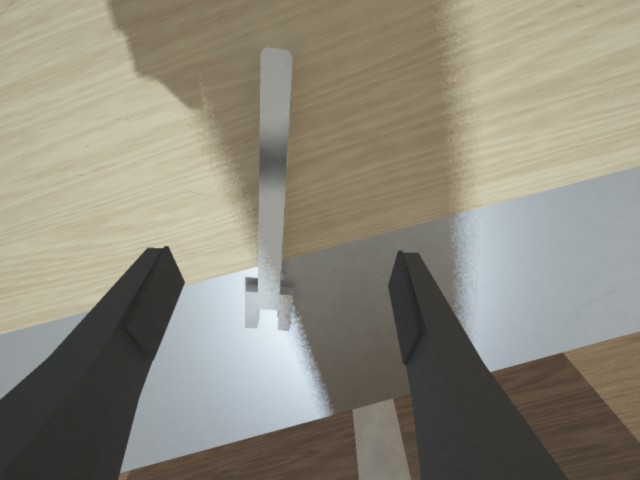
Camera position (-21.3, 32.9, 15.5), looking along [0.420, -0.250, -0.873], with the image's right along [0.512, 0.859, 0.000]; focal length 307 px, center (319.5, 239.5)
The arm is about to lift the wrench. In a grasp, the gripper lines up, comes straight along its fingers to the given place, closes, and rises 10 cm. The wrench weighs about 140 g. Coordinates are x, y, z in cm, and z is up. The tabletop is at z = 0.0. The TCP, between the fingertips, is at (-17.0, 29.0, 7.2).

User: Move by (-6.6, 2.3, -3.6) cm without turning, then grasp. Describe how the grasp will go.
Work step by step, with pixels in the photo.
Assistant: Open fingertips: (129, 22) and (348, 27)
Their height above the table: 3.6 cm
Way in: clear.
Between the pads: nothing. They close 9.9 cm to the side of it.
Answer: The fingers miss it, and close on air.

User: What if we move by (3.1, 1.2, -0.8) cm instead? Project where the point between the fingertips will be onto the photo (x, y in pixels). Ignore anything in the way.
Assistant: (359, 298)

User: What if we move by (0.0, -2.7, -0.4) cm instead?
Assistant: (223, 293)

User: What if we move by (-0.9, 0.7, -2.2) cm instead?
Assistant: (294, 207)
